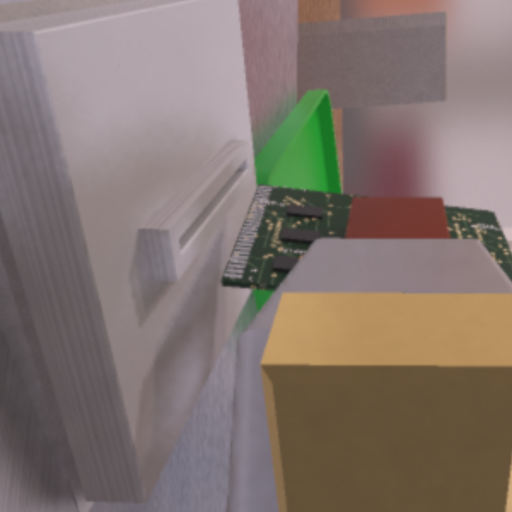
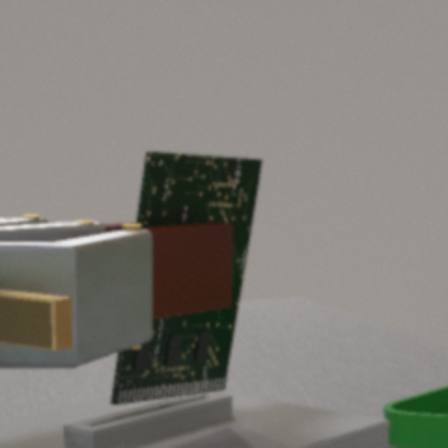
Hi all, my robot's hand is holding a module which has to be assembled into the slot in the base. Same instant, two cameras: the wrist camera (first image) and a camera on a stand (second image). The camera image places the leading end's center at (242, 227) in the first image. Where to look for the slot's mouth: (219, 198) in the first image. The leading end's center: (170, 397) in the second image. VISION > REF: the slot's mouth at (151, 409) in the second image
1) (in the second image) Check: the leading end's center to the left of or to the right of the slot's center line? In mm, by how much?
5.5 mm right
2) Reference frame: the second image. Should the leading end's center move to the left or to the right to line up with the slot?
Left
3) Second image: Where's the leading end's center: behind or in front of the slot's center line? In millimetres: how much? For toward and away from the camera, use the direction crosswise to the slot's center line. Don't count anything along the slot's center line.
5.0 mm in front
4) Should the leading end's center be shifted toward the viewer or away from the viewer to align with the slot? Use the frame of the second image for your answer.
Away
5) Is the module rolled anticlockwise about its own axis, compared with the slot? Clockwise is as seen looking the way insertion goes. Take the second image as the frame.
Yes
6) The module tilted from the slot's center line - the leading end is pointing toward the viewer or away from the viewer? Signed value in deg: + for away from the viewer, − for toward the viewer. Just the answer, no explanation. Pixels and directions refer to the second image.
2
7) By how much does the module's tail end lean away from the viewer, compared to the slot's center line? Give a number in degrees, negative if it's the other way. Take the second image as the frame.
-2
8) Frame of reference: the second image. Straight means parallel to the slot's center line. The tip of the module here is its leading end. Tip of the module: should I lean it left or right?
Right.
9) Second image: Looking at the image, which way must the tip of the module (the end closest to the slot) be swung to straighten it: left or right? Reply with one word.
right
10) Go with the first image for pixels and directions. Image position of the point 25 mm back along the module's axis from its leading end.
(343, 238)
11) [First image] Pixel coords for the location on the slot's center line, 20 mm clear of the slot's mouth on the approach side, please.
(301, 199)
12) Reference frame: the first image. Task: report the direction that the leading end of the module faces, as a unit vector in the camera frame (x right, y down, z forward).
[-0.99, -0.11, -0.10]
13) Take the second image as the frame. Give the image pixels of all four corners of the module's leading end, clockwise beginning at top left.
(111, 403), (219, 389), (223, 390), (116, 405)
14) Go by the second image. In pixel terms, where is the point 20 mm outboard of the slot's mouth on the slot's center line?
(150, 342)
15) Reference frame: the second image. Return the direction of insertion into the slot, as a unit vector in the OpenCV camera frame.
[-0.01, 0.95, 0.31]
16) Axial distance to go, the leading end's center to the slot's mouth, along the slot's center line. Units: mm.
4.8 mm
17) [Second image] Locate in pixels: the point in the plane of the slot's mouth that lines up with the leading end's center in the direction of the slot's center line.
(170, 413)
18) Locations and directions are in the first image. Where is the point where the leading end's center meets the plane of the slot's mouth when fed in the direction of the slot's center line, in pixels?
(223, 227)
